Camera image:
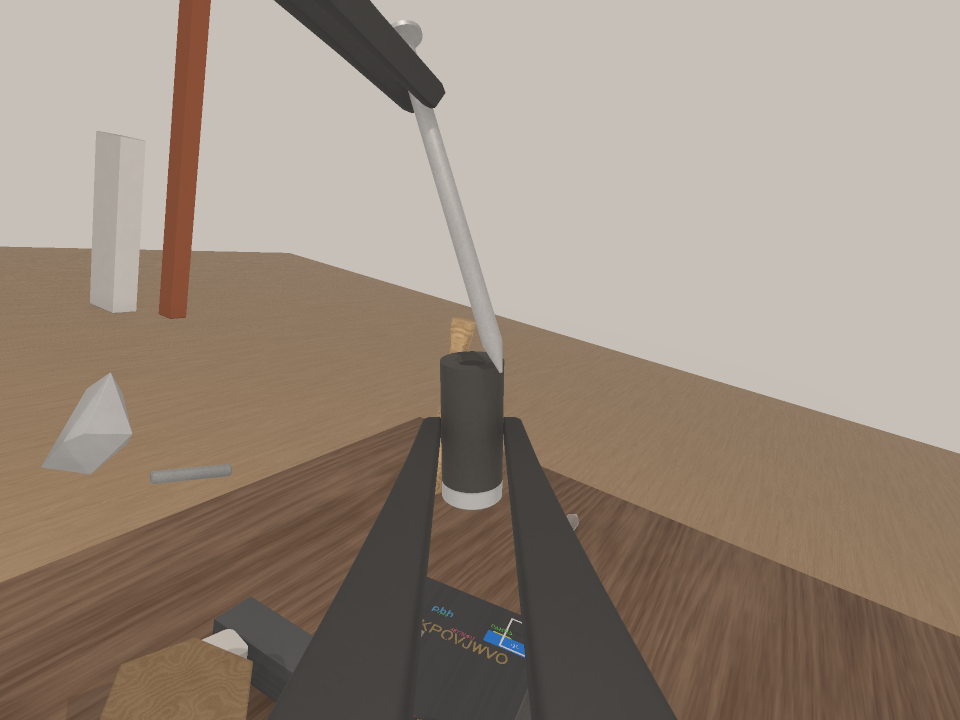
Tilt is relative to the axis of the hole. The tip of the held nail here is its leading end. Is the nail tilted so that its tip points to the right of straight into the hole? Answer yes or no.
yes

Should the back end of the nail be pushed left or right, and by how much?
Right, 16°

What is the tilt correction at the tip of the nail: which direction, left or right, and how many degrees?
Left, 16°

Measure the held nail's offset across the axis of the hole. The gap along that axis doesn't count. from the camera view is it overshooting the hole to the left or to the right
to the right

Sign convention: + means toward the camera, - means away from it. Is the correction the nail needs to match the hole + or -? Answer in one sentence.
The correction is -.

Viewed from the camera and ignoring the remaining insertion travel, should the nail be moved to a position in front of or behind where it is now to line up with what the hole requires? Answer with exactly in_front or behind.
behind

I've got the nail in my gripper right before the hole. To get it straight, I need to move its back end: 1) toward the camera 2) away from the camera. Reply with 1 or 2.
1

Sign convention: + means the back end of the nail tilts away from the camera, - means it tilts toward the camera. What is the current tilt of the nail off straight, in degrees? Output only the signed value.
+27

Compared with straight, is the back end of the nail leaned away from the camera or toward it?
Away from the camera
